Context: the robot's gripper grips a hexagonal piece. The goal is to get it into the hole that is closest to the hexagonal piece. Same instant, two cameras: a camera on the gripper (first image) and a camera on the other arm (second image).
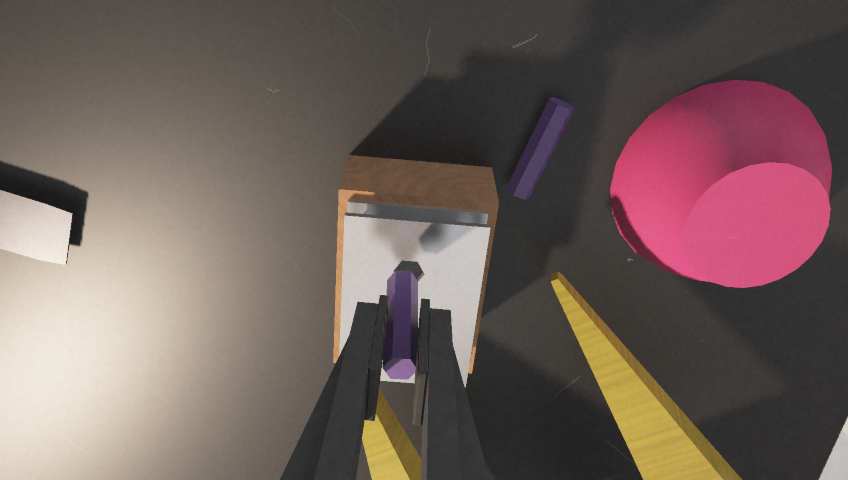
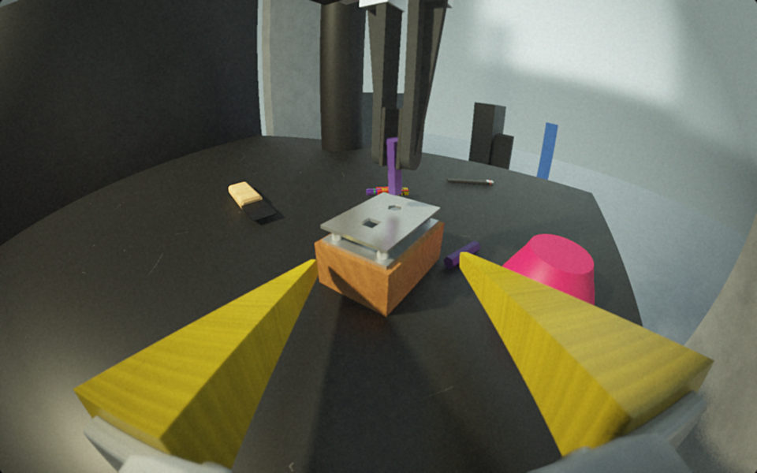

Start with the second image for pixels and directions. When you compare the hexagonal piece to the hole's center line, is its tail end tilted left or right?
left
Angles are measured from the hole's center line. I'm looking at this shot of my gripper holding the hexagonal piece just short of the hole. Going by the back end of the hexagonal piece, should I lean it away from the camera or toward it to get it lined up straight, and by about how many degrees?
Away from the camera, 9°
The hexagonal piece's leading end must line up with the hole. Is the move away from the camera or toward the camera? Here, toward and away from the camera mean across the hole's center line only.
toward
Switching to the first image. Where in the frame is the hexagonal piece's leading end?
(402, 280)
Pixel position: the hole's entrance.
(408, 272)
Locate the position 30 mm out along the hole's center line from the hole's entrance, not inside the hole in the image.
(404, 340)
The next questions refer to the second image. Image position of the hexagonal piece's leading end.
(395, 192)
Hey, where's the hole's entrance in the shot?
(394, 207)
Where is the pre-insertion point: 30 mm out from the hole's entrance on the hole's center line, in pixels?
(397, 153)
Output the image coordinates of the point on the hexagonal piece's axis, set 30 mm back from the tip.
(394, 139)
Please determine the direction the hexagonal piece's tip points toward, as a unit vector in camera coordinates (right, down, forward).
[0.05, 0.79, 0.62]
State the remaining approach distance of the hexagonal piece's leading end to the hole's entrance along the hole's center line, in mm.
8.0 mm
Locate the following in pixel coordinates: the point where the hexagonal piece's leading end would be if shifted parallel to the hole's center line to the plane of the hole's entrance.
(394, 205)
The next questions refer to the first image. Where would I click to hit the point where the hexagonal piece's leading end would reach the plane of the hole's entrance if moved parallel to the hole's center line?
(403, 265)
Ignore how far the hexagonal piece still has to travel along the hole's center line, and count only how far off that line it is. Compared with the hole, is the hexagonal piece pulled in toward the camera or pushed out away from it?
Pulled in
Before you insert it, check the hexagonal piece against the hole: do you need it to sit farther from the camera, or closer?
Farther
